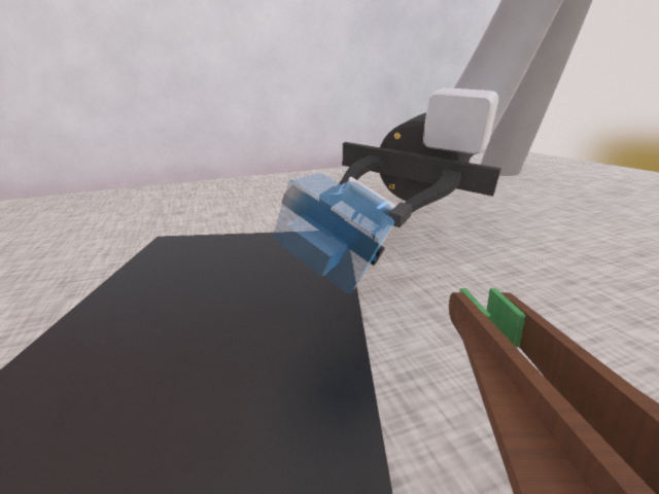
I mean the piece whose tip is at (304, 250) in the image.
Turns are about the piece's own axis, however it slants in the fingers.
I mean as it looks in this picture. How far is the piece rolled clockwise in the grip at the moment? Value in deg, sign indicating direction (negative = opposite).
20.3
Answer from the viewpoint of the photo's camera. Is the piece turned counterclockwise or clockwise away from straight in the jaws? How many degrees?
Clockwise, 20.3°
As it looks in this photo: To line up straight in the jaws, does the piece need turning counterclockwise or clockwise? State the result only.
Counterclockwise
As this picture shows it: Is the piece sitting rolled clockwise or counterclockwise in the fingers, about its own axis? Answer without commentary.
Clockwise
